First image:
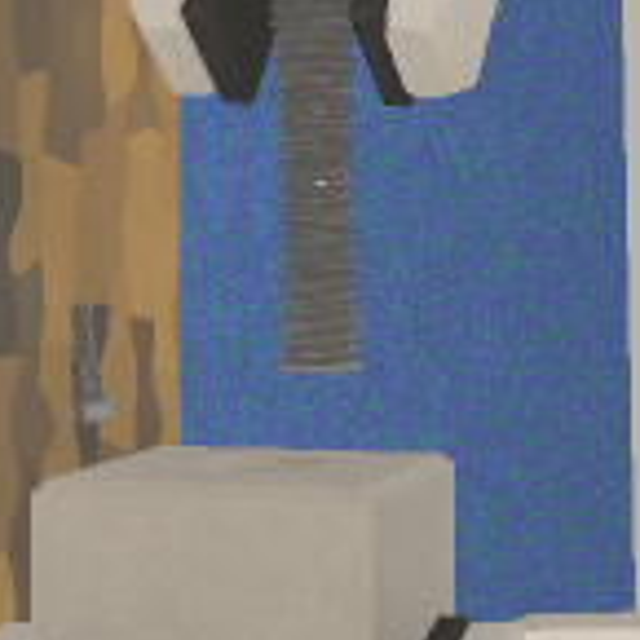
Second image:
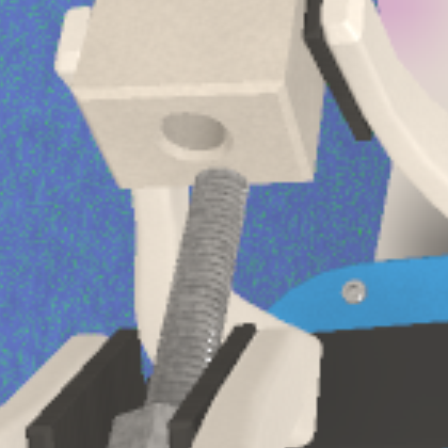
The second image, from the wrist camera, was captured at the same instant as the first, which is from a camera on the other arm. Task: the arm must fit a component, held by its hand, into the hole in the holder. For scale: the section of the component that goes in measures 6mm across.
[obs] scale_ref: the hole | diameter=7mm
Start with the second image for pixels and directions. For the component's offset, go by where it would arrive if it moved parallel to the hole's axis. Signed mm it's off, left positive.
-4.0 mm

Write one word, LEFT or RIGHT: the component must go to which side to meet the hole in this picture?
LEFT

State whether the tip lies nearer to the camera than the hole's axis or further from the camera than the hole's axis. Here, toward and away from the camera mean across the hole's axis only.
Nearer
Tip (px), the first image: (321, 369)
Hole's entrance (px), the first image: (259, 463)
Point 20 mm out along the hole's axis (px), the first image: (258, 175)
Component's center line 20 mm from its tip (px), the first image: (315, 80)
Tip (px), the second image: (222, 182)
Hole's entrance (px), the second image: (192, 137)
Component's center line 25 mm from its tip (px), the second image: (179, 393)
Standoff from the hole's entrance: 6.6 mm
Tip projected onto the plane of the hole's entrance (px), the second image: (231, 134)
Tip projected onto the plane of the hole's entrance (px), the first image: (321, 464)

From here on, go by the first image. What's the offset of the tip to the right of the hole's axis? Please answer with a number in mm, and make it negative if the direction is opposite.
4.2
